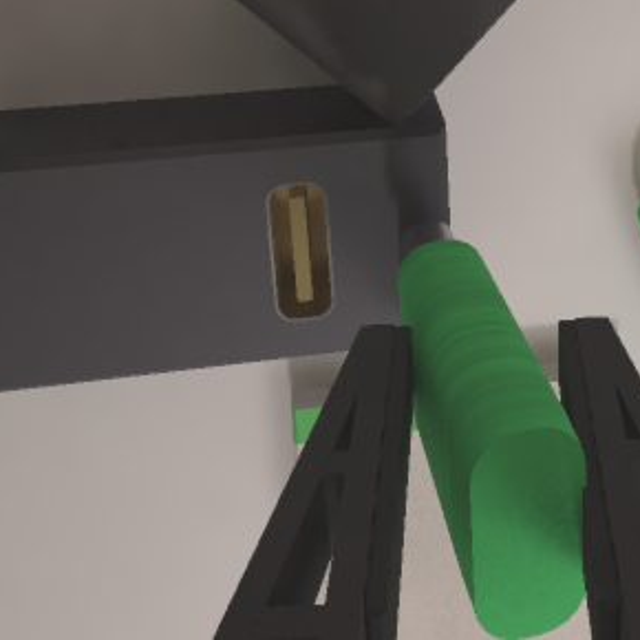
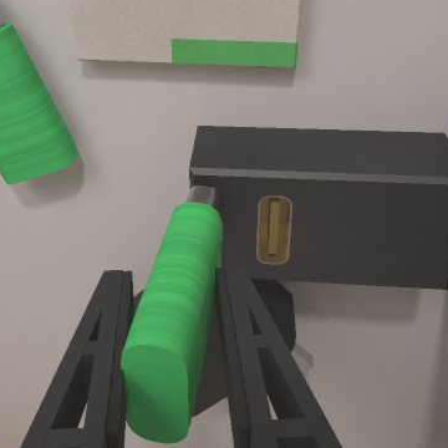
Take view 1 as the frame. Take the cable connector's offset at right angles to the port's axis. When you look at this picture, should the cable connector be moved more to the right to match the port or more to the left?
left
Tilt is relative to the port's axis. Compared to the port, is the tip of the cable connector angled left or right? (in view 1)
Left.
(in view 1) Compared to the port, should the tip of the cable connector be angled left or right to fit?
Right.
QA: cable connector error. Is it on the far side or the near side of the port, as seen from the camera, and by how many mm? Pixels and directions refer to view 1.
Far side, 5.5 mm
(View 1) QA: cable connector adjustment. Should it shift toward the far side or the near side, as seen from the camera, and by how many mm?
Near side, 5.5 mm
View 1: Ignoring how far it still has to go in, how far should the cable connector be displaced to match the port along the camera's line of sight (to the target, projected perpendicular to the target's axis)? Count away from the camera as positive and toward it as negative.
-5.5 mm
